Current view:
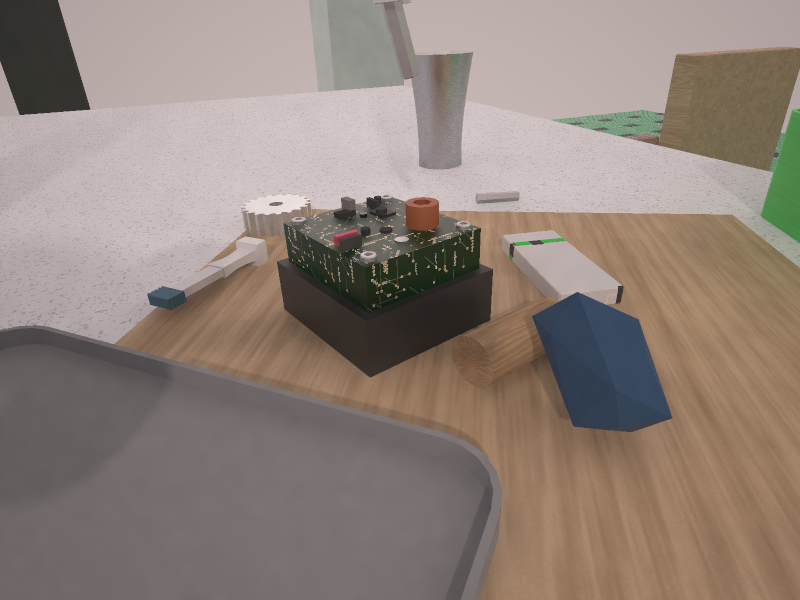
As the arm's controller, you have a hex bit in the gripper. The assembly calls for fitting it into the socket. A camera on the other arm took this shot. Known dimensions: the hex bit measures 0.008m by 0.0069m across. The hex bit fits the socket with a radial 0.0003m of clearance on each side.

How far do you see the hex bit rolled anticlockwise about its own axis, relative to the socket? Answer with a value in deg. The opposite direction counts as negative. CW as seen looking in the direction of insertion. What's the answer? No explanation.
-23
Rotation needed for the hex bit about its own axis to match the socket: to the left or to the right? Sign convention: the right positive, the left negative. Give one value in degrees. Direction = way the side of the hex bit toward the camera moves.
23
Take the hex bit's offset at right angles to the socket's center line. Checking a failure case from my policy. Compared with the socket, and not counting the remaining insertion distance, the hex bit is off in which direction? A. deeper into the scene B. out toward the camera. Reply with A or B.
A
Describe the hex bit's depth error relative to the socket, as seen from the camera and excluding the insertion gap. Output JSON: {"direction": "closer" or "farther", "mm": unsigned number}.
{"direction": "farther", "mm": 4.3}
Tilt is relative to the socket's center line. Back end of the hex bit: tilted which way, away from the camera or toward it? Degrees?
Toward the camera, 11°
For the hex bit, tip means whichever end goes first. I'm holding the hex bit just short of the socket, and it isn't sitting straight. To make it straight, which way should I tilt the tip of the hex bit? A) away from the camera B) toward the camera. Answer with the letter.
B
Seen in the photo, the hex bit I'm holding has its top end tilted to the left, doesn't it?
Yes
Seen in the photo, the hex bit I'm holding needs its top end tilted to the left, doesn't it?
No
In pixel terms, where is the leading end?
[410, 76]
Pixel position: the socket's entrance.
[422, 202]
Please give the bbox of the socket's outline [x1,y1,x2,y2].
[412, 199, 431, 204]
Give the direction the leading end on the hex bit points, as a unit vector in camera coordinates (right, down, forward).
[0.28, 0.75, 0.59]
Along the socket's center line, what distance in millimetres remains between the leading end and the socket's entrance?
51.4 mm
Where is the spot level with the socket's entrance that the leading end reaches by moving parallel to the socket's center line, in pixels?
[413, 199]
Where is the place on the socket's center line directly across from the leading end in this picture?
[419, 76]
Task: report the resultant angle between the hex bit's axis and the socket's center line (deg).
18°
